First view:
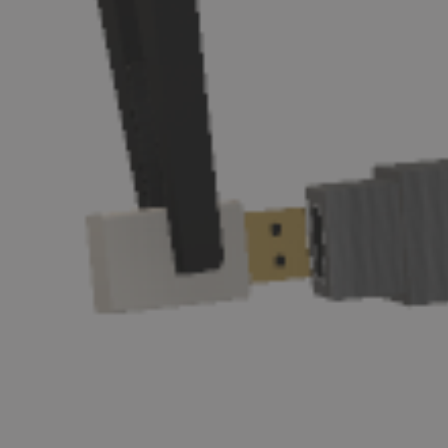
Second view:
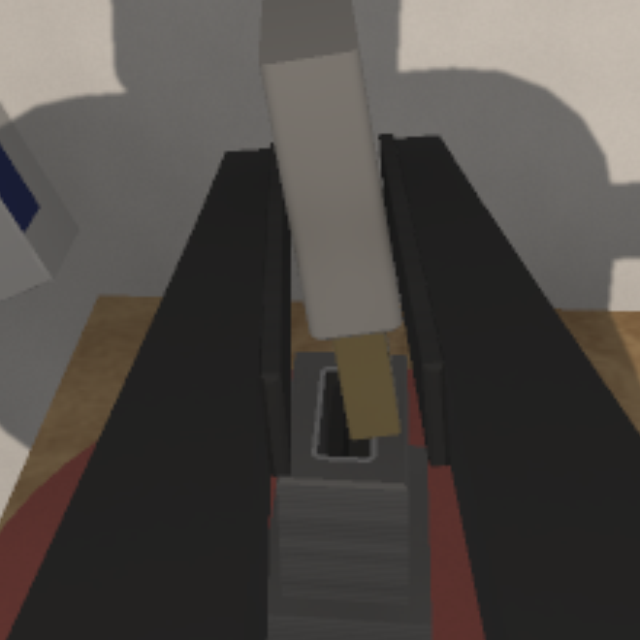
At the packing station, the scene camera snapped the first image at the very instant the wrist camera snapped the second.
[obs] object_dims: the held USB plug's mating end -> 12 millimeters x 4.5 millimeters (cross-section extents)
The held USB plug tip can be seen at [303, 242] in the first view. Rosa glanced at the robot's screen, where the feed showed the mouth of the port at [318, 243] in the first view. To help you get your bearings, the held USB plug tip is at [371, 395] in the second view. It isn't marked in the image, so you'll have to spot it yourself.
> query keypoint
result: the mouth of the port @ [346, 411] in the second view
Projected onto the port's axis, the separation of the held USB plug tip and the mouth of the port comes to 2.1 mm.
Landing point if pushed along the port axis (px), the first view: [314, 241]
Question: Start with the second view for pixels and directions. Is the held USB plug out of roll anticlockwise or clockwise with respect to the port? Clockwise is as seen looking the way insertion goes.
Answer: Anticlockwise
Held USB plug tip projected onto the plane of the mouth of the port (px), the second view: [371, 413]
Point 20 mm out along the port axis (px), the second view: [342, 223]
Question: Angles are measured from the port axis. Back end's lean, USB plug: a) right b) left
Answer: b
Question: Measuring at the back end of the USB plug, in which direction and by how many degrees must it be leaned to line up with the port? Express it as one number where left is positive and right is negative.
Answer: -7°
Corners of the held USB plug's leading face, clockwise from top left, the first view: [294, 207], [305, 206], [311, 277], [301, 277]
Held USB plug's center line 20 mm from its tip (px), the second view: [338, 206]
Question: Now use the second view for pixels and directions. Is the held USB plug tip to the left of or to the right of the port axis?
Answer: Right
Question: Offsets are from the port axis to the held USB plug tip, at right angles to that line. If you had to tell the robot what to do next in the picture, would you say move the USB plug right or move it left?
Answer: I'd say move it left.
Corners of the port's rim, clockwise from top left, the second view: [325, 370], [374, 372], [370, 458], [316, 455]
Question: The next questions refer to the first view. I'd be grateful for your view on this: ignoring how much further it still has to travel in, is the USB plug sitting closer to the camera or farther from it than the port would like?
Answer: farther
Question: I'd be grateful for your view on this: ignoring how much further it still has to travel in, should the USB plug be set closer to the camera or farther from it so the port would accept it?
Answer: closer
